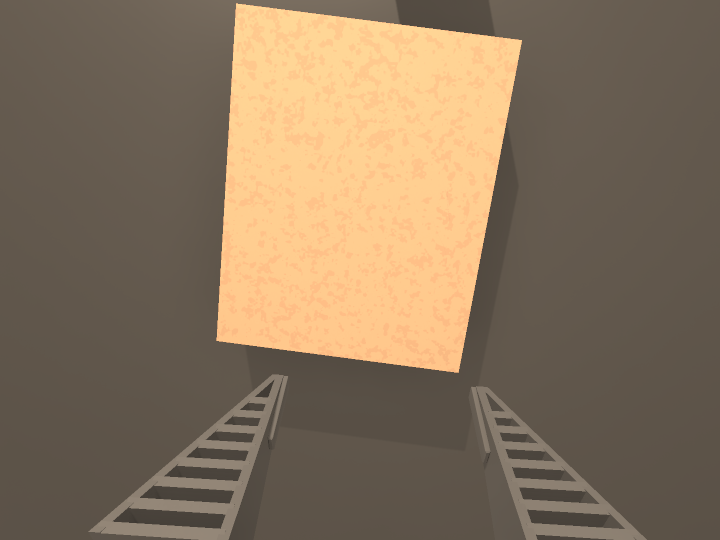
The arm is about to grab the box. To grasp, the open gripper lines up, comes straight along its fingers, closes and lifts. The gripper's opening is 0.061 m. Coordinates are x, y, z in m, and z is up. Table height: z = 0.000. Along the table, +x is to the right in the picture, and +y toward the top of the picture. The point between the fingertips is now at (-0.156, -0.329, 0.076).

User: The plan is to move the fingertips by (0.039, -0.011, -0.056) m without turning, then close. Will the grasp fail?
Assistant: Yes

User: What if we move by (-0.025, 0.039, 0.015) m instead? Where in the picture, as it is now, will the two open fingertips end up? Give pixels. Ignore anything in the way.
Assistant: (188, 278) and (400, 290)

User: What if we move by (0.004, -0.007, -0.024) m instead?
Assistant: (311, 369) and (465, 378)

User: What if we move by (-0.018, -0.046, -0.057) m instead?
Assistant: (278, 412) and (402, 419)
